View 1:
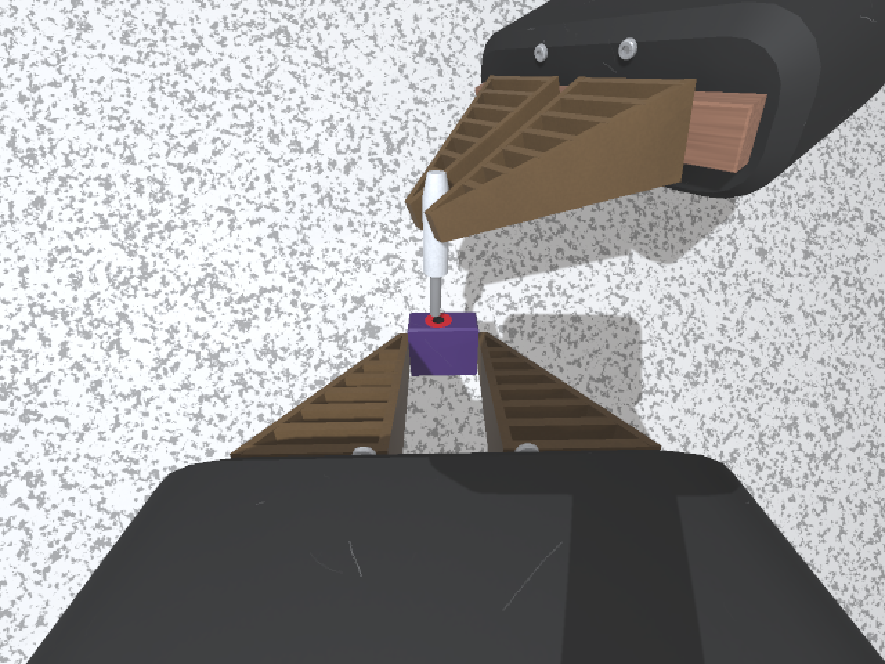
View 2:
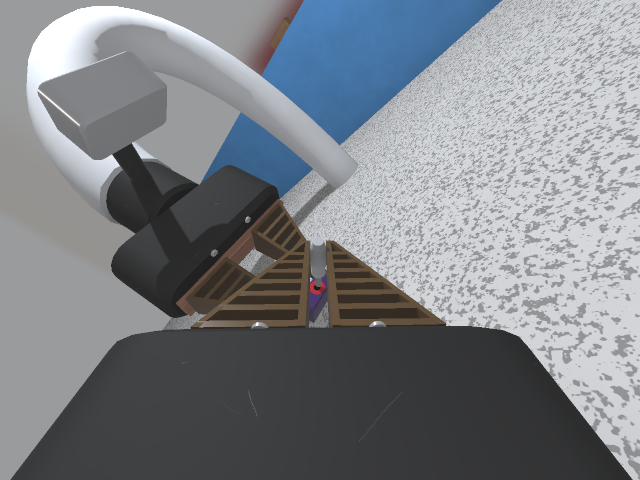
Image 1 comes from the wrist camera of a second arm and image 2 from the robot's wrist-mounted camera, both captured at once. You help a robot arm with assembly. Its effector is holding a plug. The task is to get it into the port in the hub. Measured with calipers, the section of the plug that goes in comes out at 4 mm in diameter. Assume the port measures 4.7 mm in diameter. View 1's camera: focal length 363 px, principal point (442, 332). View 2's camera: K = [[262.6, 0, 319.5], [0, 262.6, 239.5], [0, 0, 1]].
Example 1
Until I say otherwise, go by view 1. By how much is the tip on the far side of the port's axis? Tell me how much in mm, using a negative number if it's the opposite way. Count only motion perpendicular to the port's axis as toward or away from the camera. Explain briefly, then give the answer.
View 1: tip at (435, 315), port at (438, 320)
View 2: tip at (318, 284), port at (317, 287)
Let g be the gap along the axis, d the offset away from view 1's camera, and s the offset to the right in view 1
s ≈ -1.1 mm
In view 1 it looks 1.8 mm out along the axis: 0.83 g + 0.56 d = 1.8
In view 2 it looks 0.8 mm across the axis (right is positive): 0.87 d - 0.5 s = 0.8
Solving: g = 2.0 mm, d = 0.3 mm
=> 0.3

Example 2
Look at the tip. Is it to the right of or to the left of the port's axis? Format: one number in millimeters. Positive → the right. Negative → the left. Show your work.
Tip at (435, 315), port at (438, 320)
Gap along the axis ≈ 2.0 mm
Pushed straight in, it lands at (435, 319)
Its miss has a component of 3.0 px to the left
Scale that way ≈ 2.63 px/mm
Offset = 3.0 / 2.63 = 1.1 mm
=> -1.1

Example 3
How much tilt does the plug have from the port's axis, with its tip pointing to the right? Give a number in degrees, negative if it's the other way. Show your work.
Tip at (435, 315)
50 mm back along its center line: (436, 173)
If it were straight, that would be at (430, 174)
The difference has a component of 6.0 px to the right
At about 3.36 px/mm, that's 6.0 / 3.36 = 1.8 mm
Its tail end leans asin(1.8 / 50) = 2° that way, so its tip points to the left
=> -2

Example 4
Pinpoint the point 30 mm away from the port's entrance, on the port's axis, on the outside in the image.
(436, 245)

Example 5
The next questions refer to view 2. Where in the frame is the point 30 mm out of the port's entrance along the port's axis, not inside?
(317, 263)

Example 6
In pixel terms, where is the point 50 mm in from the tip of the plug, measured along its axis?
(318, 241)

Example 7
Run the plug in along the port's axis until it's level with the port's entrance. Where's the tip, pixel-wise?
(318, 286)

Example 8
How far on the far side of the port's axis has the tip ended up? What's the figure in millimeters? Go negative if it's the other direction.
0.8
